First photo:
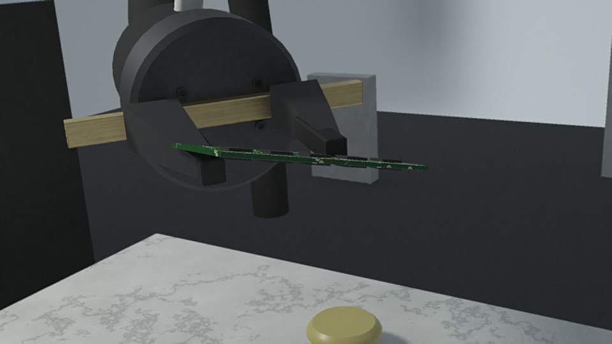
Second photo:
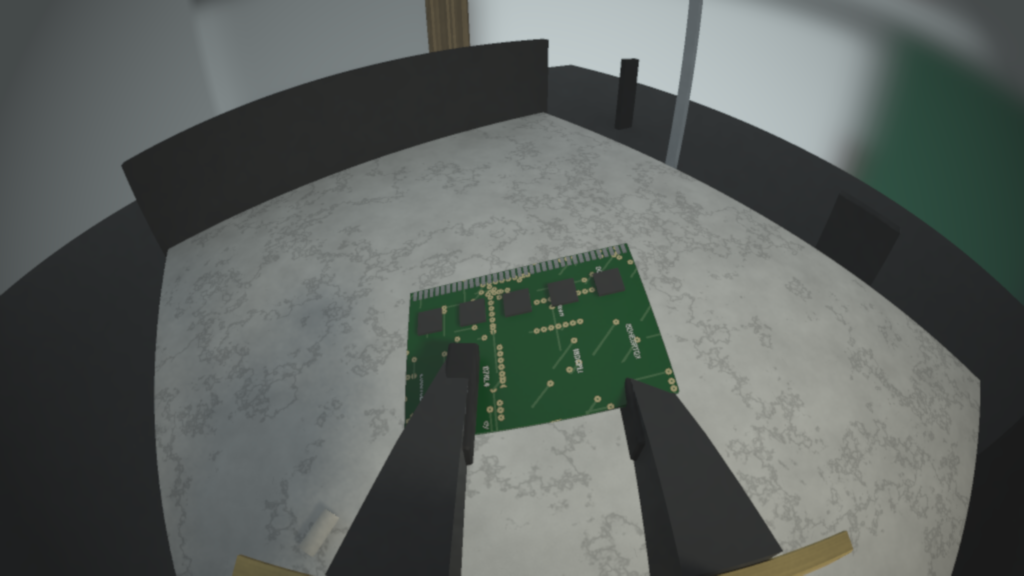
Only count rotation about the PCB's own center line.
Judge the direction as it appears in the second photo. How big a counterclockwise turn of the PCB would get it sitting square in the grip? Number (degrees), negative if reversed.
-13
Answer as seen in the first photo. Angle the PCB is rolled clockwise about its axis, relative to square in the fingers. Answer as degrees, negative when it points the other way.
13
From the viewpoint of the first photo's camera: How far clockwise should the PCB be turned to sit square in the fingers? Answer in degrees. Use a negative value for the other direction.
-13
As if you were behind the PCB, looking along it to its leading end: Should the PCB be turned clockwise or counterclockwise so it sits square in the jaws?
Clockwise
